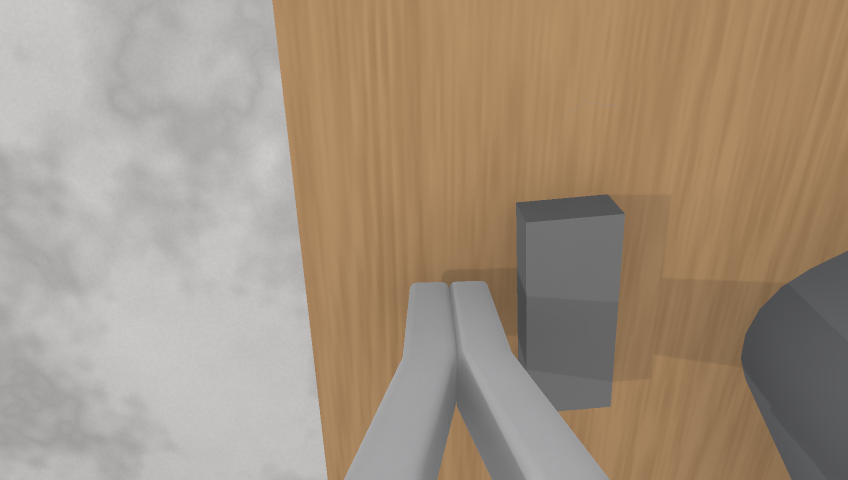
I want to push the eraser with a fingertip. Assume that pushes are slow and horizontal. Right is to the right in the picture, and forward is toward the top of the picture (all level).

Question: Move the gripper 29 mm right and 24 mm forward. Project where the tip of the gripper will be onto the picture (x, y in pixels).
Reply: (572, 221)

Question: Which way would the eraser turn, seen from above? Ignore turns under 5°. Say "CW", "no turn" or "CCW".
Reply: CW
